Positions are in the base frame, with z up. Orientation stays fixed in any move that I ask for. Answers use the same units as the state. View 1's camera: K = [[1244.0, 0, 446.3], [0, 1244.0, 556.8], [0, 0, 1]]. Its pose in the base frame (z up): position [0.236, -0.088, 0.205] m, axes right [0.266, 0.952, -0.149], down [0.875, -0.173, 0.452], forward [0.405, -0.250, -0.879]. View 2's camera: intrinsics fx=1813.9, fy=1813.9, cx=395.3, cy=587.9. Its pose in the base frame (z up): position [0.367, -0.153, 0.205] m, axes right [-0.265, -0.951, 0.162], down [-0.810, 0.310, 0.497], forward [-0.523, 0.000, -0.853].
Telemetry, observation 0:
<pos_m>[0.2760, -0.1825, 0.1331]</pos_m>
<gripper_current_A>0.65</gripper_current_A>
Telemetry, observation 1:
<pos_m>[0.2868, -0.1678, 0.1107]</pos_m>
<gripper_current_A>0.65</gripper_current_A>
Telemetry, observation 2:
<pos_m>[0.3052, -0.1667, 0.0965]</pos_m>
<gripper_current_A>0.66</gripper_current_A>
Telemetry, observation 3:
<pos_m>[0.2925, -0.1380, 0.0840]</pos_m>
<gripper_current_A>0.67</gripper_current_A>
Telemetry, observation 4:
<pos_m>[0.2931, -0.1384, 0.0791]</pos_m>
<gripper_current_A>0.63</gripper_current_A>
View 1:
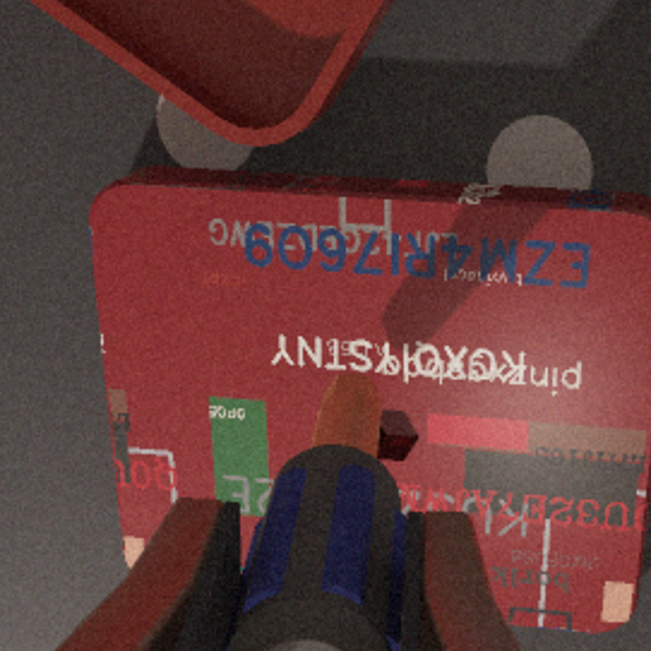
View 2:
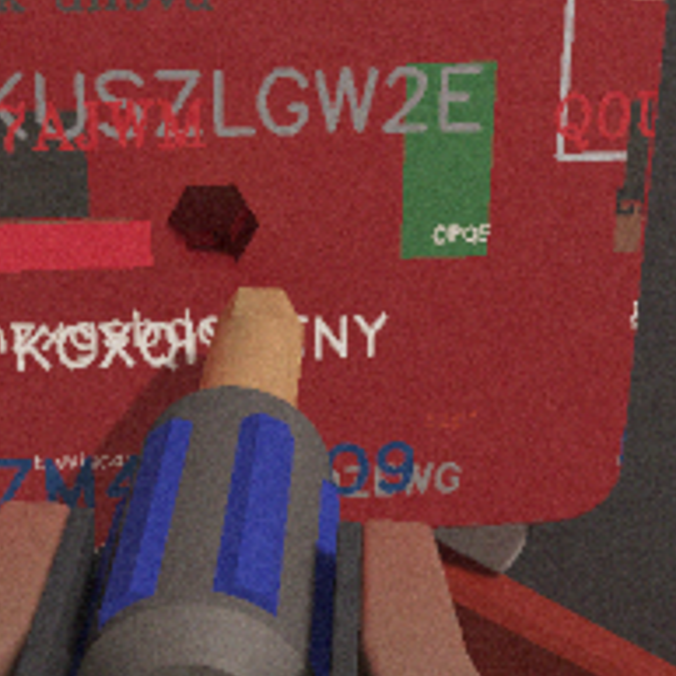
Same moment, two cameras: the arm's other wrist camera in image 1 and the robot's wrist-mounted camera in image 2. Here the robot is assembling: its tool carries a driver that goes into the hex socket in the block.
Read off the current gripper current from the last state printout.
0.63 A
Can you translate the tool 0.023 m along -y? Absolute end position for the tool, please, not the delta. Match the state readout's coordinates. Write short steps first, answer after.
Now at [0.2931, -0.1384, 0.0791]
Move by [0.0000, -0.0230, 0.0000]
x: 0.2931 + 0.0000 = 0.2931
y: -0.1384 - 0.0230 = -0.1614
z: 0.0791 + 0.0000 = 0.0791
Answer: [0.2931, -0.1614, 0.0791]
